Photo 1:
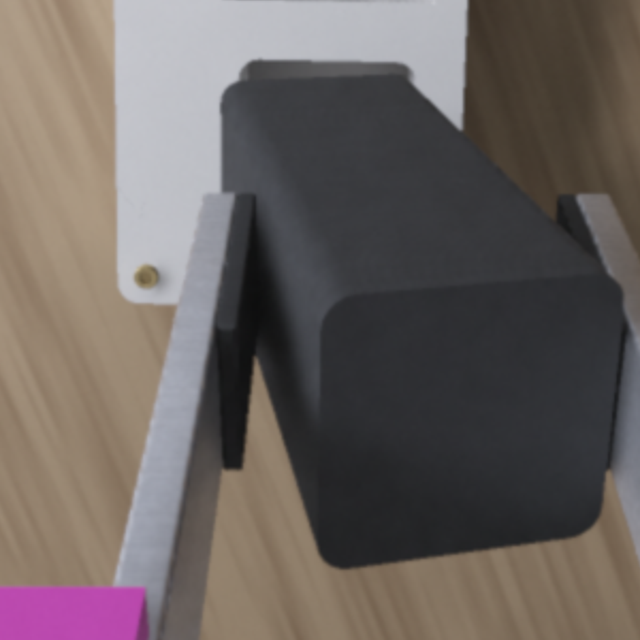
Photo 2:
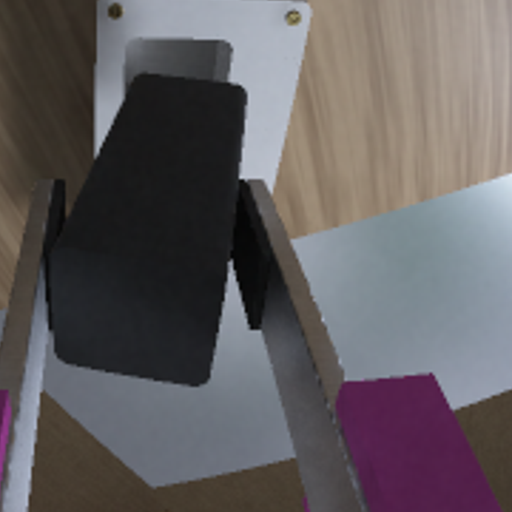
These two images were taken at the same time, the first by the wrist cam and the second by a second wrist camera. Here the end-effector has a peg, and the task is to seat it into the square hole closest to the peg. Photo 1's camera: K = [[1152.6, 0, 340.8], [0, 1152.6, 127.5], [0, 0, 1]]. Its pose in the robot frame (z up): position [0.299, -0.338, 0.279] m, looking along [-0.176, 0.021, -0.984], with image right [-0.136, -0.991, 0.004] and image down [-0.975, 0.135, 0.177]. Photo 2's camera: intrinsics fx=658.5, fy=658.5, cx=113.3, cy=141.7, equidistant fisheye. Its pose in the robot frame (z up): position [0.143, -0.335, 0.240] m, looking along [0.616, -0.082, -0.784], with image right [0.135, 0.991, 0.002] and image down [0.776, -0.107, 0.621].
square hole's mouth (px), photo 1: (325, 148)
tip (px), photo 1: (317, 170)
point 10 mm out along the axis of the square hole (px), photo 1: (325, 159)
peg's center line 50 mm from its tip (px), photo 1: (398, 305)
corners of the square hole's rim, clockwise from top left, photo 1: (238, 58), (417, 62), (411, 235), (237, 232)
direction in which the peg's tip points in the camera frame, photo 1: [-0.22, -0.31, 0.92]
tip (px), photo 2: (186, 129)
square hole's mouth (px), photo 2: (176, 84)
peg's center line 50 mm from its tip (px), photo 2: (157, 235)
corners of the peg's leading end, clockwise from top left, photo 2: (132, 71), (248, 85), (235, 184), (128, 169)
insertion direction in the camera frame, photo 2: [0.00, -0.62, 0.78]
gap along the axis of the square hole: 22.5 mm
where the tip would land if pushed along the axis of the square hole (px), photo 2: (179, 86)
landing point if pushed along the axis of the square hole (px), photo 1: (319, 144)
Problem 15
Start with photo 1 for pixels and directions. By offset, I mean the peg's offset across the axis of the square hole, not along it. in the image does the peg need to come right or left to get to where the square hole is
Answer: right
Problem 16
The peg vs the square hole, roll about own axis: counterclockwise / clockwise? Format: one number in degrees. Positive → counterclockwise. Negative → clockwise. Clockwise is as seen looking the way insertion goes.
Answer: 1
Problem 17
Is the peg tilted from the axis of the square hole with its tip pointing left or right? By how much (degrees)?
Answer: left, 13°
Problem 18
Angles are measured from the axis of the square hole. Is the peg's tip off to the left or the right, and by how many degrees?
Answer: The left, 13°
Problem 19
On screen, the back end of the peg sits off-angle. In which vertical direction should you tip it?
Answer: Up
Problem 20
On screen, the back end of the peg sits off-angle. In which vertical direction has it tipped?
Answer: Down
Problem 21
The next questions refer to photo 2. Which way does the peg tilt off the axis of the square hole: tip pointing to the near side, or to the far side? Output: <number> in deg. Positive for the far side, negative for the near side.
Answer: 10
